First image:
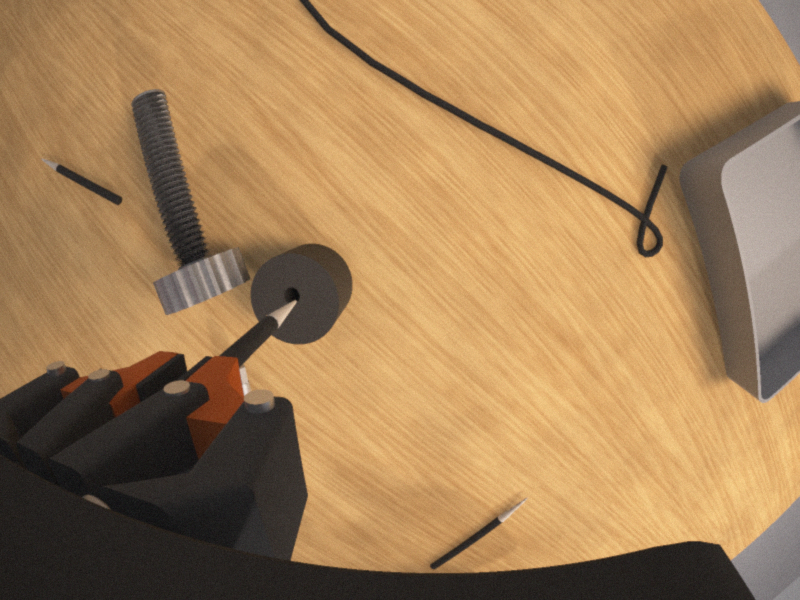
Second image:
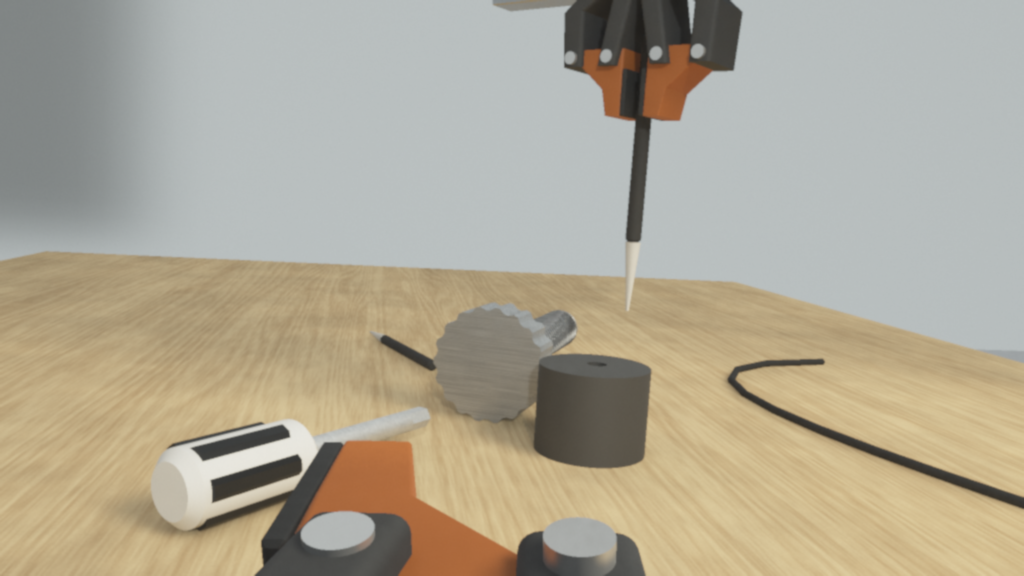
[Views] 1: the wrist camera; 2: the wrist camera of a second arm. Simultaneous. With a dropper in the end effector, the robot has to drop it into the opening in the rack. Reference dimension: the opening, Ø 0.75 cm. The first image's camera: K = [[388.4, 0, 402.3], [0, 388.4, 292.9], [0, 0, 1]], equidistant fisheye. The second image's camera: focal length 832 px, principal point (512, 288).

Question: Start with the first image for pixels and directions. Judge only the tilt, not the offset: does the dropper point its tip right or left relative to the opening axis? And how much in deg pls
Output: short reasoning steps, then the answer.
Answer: Tip at (295, 301)
30 mm back along its center line: (265, 328)
If it were straight, that would be at (265, 328)
The difference has a component of 0.7 px right
At about 2.91 px/mm, that's 0.7 / 2.91 = 0.2 mm
Its rear end leans asin(0.2 / 30) = 0° that way
Answer: 0°
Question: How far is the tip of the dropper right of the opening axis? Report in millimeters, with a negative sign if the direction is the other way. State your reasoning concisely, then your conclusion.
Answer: Tip at (295, 301), opening at (291, 295)
Gap along the axis ≈ 21.2 mm
Pushed straight in, it lands at (310, 288)
Its miss has a component of 19.6 px right
Scale that way ≈ 2.16 px/mm
Offset = 19.6 / 2.16 = 9.1 mm
Answer: +9.1
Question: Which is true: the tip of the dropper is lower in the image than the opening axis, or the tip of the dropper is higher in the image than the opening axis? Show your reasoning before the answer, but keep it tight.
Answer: Tip at (295, 301), opening at (291, 295)
Gap along the axis ≈ 21.2 mm
Pushed straight in, it lands at (310, 288)
Its miss has a component of 7.9 px up in the image
Scale that way ≈ 2.23 px/mm
Offset = 7.9 / 2.23 = 3.5 mm
Answer: Higher
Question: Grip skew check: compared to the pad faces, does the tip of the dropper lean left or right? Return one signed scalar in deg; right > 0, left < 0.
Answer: 0
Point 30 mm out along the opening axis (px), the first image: (265, 316)
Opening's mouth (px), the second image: (596, 364)
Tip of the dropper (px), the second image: (627, 310)
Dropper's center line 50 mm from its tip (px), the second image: (638, 174)
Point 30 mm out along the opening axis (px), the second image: (602, 284)
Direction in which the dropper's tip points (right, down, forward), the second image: [-0.07, 0.99, 0.12]
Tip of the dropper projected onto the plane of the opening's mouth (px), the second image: (622, 367)
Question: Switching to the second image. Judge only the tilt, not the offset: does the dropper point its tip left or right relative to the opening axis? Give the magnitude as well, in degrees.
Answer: 0°
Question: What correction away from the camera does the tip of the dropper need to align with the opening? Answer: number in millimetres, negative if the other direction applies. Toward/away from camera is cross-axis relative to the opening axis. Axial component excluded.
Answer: +1.3
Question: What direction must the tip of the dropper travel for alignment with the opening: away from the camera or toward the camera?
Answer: Away
